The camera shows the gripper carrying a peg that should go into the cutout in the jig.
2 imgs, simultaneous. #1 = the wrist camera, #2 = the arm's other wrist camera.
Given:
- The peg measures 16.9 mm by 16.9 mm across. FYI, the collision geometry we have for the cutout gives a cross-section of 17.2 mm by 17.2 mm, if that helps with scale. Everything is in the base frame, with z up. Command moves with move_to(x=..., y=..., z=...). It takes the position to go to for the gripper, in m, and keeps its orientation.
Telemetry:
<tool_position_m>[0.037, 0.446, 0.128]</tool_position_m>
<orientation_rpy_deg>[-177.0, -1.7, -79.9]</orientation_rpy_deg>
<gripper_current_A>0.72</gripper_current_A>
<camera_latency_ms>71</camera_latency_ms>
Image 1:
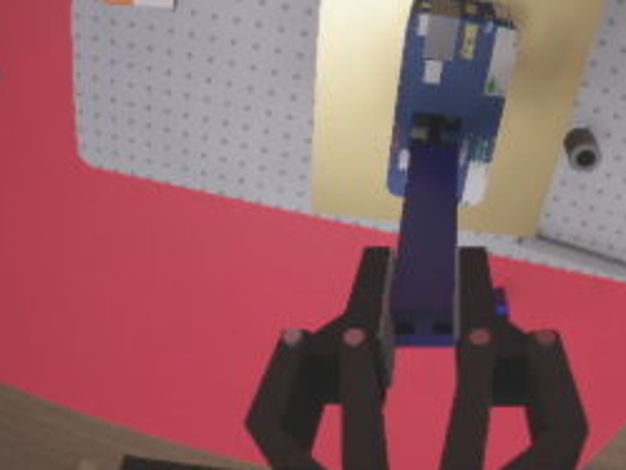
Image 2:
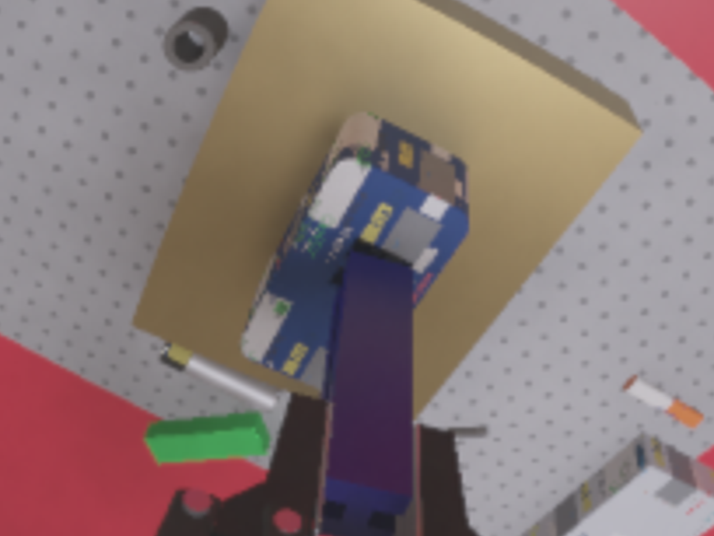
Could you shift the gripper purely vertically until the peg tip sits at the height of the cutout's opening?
move_to(x=0.037, y=0.446, z=0.116)
